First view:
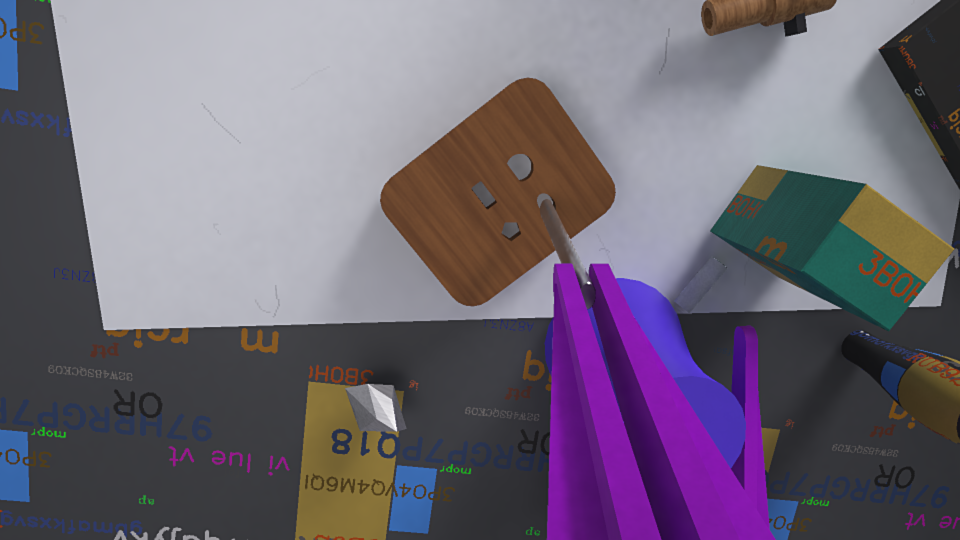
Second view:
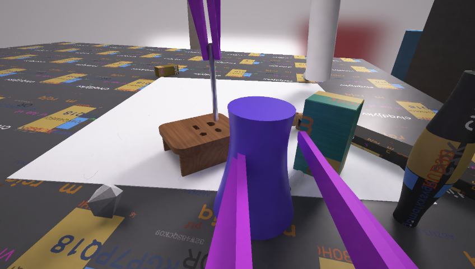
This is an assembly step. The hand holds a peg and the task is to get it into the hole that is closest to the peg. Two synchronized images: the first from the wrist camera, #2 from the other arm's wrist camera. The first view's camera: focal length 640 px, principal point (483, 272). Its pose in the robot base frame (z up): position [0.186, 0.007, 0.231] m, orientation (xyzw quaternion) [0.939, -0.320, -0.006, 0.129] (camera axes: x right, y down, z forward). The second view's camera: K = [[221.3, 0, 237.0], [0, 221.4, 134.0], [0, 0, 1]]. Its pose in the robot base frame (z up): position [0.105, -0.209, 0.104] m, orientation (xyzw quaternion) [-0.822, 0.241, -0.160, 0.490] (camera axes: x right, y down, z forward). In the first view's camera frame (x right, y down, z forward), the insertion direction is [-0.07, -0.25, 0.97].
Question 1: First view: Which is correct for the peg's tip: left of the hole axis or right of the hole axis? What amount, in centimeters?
left, 0.2 cm
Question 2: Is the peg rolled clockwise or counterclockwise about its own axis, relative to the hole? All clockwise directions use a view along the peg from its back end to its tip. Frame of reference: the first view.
clockwise
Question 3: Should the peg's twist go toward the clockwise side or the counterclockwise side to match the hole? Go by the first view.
counterclockwise
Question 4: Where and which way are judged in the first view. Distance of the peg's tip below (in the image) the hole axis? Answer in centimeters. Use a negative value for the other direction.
0.0
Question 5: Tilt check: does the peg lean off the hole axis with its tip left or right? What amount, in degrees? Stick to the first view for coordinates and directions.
right, 1 degree
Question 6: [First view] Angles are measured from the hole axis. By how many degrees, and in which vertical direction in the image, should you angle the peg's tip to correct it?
9° down
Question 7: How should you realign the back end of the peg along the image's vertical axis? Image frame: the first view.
Tilt it up
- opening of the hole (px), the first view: (546, 204)
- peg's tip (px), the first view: (546, 209)
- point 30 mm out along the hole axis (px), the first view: (562, 217)
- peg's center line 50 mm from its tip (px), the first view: (573, 267)
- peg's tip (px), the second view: (215, 119)
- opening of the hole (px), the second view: (218, 130)
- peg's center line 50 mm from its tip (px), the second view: (212, 67)
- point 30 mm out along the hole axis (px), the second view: (217, 100)
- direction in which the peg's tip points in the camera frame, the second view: [0.00, 0.80, 0.60]
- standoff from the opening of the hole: 1.1 cm
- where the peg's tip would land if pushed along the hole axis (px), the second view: (216, 130)
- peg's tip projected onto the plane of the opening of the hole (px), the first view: (541, 204)
